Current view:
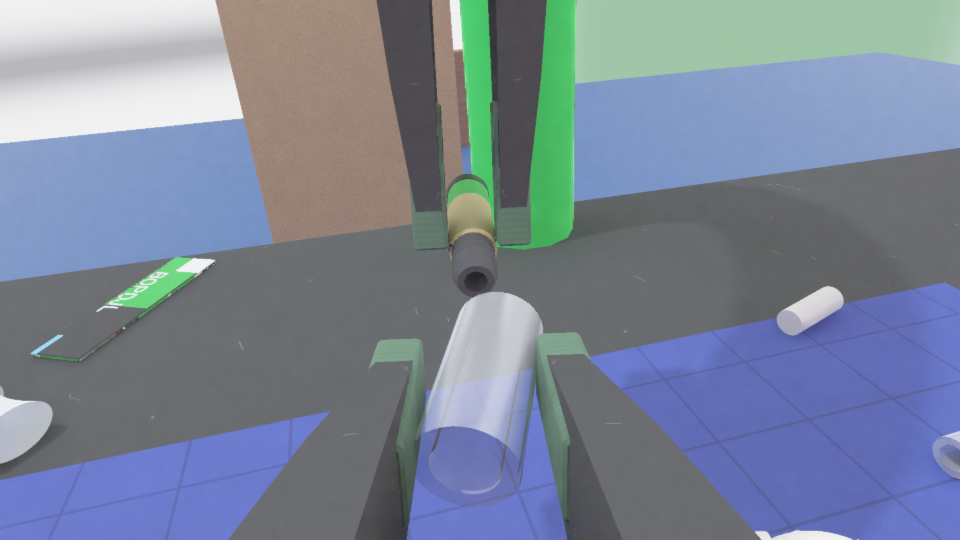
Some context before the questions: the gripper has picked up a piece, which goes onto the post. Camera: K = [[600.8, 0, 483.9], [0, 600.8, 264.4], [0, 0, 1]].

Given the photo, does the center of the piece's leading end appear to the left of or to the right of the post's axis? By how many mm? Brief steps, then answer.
Leading end at (500, 327), post at (475, 281)
Gap along the axis ≈ 16.1 mm
Pushed straight on, it lands at (493, 281)
Its miss has a component of 17.5 px to the right
Scale that way ≈ 4.97 px/mm
Offset = 17.5 / 4.97 = 3.5 mm
=> right, 3.5 mm

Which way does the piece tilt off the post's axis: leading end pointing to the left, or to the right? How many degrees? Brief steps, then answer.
Leading end at (500, 327)
30 mm back along its center line: (467, 457)
If it were straight, that would be at (518, 455)
The difference has a component of 51.0 px to the left
At about 7.41 px/mm, that's 51.0 / 7.41 = 6.9 mm
Its rear end leans asin(6.9 / 30) = 13° that way, so its leading end points to the right
=> right, 13 degrees

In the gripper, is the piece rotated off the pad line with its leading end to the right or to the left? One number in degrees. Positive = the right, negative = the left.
12

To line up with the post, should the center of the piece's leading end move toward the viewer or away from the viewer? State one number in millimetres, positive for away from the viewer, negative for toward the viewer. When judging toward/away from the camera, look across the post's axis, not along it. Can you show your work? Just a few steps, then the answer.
Leading end at (500, 327), post at (475, 281)
Gap along the axis ≈ 16.1 mm
Pushed straight on, it lands at (493, 281)
Its miss has a component of 1.6 px away from the viewer
Scale that way ≈ 4.27 px/mm
Offset = 1.6 / 4.27 = 0.4 mm
=> -0.4

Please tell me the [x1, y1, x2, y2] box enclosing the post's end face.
[457, 265, 494, 297]

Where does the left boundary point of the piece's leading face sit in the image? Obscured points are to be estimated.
(458, 326)

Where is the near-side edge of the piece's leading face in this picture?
(496, 291)

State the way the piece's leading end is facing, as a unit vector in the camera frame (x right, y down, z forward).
[0.17, -0.50, 0.85]
